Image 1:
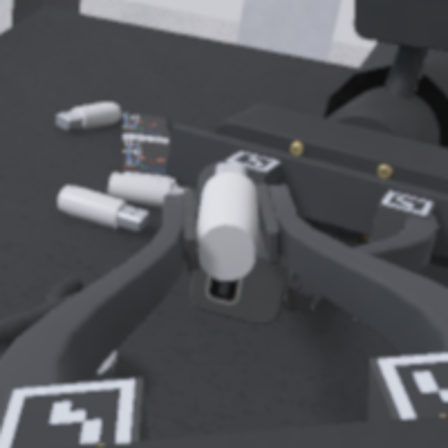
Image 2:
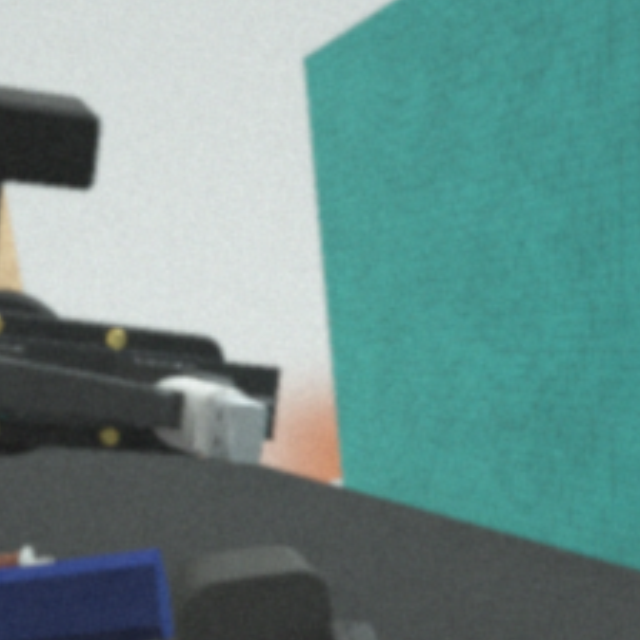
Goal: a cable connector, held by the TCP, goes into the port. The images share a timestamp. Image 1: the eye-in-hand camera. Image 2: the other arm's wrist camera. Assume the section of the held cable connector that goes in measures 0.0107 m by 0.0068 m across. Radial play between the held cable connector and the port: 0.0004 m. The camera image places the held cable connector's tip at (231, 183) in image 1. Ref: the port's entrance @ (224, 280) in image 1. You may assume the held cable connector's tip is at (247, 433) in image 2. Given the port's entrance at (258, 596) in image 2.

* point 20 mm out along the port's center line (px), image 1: (206, 314)
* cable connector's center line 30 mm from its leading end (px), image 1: (228, 233)
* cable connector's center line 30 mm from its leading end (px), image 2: (187, 414)
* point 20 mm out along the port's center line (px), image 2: (235, 564)
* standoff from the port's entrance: 6.2 mm
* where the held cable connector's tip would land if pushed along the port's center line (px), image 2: (255, 439)
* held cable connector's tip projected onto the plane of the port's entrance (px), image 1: (236, 176)
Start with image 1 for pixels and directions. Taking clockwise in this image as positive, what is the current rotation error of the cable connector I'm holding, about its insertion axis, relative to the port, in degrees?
-13°
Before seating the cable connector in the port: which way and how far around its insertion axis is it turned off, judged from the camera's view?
counterclockwise 13°
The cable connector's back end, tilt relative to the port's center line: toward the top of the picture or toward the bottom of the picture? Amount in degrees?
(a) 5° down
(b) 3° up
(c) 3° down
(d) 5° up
c
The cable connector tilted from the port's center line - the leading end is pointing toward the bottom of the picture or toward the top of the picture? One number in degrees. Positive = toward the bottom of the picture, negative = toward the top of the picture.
-3
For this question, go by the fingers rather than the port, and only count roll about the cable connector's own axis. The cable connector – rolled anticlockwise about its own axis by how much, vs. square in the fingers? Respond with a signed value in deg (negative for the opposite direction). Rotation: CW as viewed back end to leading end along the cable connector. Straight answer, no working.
0
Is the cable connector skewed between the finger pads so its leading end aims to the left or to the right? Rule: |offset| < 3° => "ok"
right
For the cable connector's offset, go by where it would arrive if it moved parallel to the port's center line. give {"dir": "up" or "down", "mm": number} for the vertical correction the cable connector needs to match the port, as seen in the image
{"dir": "down", "mm": 27.8}
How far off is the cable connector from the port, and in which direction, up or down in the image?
27.8 mm up
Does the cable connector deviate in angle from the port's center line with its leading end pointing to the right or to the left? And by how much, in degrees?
left, 11°
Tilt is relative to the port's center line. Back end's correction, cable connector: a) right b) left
b
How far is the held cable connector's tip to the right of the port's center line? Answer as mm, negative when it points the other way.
3.1
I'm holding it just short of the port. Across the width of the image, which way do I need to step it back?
To the left.
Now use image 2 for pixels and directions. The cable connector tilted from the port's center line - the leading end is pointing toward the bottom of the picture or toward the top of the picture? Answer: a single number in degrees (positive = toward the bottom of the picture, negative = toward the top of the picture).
-2
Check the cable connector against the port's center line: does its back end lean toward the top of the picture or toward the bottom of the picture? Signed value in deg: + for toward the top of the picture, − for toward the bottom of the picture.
-2
